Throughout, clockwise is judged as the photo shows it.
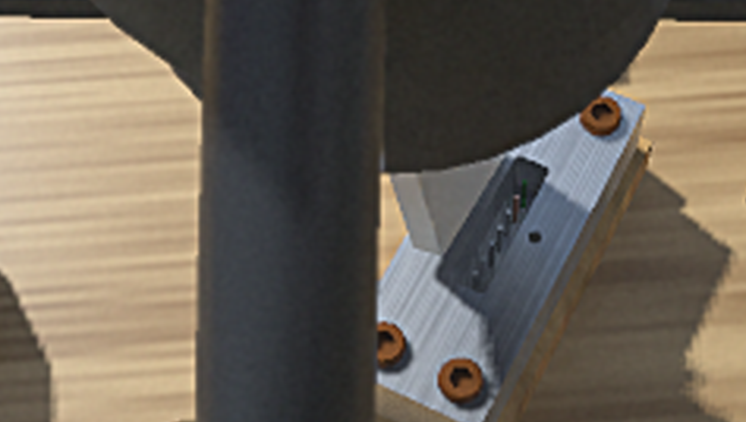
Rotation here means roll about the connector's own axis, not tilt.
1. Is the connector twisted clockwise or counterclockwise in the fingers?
clockwise
